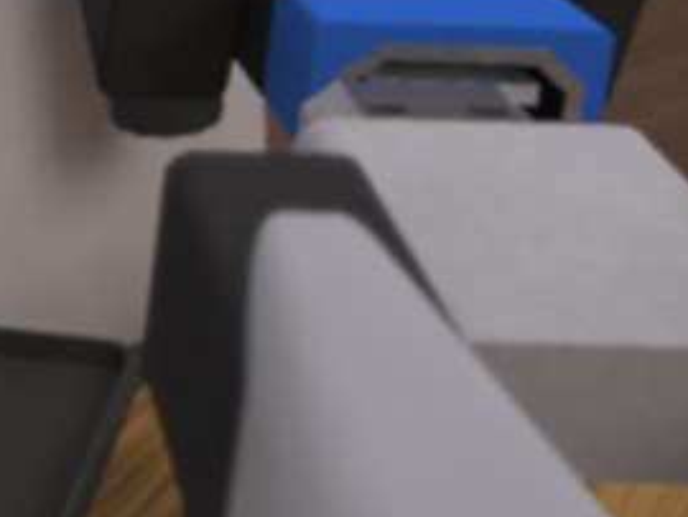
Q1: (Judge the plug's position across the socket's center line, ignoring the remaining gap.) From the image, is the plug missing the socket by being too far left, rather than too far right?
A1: Yes
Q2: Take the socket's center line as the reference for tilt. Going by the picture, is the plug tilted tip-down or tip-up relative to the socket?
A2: tip-up
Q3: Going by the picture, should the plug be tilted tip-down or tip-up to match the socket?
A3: tip-down
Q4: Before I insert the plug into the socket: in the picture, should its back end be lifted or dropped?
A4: Lifted
